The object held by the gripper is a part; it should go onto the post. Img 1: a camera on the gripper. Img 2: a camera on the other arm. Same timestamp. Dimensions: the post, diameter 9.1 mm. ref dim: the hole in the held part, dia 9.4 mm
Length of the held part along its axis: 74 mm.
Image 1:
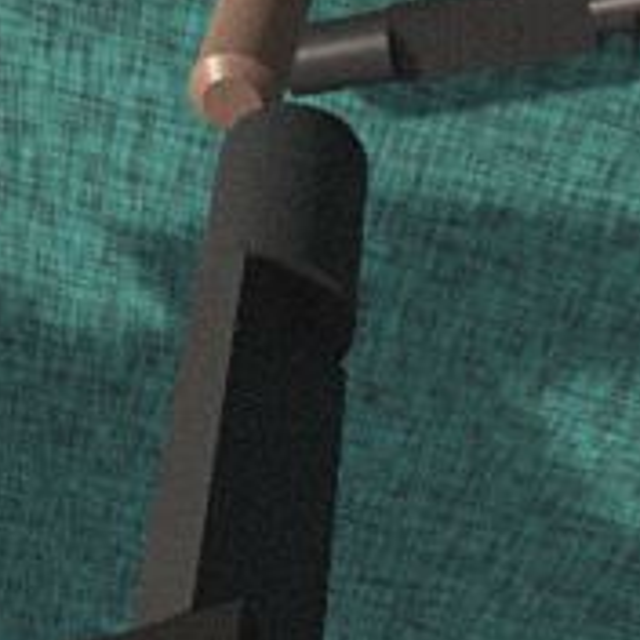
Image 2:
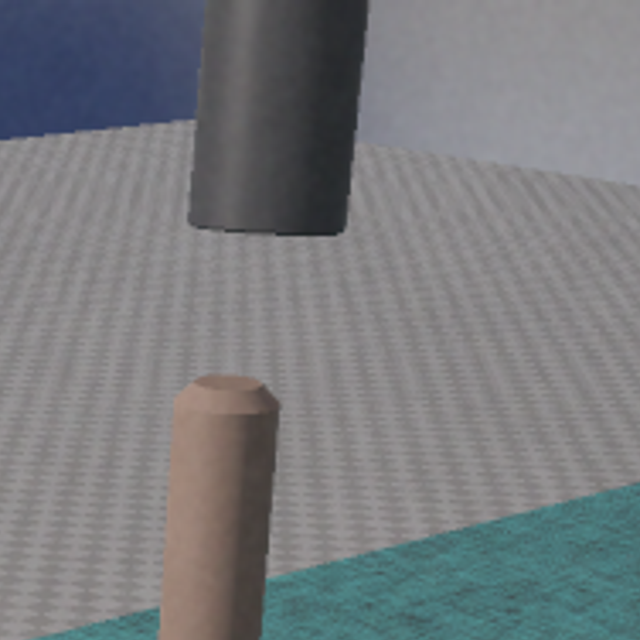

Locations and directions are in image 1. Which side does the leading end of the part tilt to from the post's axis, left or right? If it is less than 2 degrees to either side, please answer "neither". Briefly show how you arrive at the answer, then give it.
Leading end at x=293, y=166
50 mm back along its center line: x=240, y=570
If it were straight, that would be at x=175, y=582
The difference has a component of 57.1 px right
At about 13.7 px/mm, that's 57.1 / 13.7 = 4.2 mm
Its back end leans asin(4.2 / 50) = 5° that way, so its leading end points left
Answer: left
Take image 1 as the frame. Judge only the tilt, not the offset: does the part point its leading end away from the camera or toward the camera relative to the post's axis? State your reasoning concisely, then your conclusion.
If it were straight, the part would be seen about 38° from end-on
It's seen about 35° from end-on
Its back end leans 38 - 35 = 3° toward the camera, so its leading end points away from the camera
Answer: away
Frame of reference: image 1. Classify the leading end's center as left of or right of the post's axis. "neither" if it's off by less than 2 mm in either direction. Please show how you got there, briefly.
Leading end at x=293, y=166, post at x=232, y=104
Gap along the axis ≈ 11.6 mm
Pushed straight on, it lands at x=315, y=91
Its miss has a component of 75.3 px right
Scale that way ≈ 10.55 px/mm
Offset = 75.3 / 10.55 = 7.1 mm
Answer: right
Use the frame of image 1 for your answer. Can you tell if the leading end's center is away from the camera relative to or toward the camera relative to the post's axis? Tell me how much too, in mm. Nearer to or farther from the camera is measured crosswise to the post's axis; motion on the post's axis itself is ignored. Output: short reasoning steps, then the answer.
Image 1: leading end at x=293, y=166, post at x=232, y=104
Image 2: leading end at x=266, y=229, post at x=228, y=382
Let g be the gap along the axis, d the offset away from image 1's camera, and s the offset to the right in image 1
s ≈ 7.1 mm
In image 1 it looks 3.3 mm out along the axis: 0.6 g + 0.8 d - 0.03 s = 3.3
In image 2 it looks 13.2 mm out along the axis: 0.97 g - 0.17 d + 0.16 s = 13.2
Solving: g = 11.7 mm, d = -4.4 mm
Answer: toward, 4.4 mm
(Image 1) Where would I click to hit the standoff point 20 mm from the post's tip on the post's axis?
x=188, y=237
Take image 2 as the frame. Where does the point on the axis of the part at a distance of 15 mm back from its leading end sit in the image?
x=282, y=48
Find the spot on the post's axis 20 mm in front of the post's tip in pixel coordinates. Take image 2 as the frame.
x=245, y=142
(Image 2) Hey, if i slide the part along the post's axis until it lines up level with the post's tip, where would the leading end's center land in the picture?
x=255, y=362
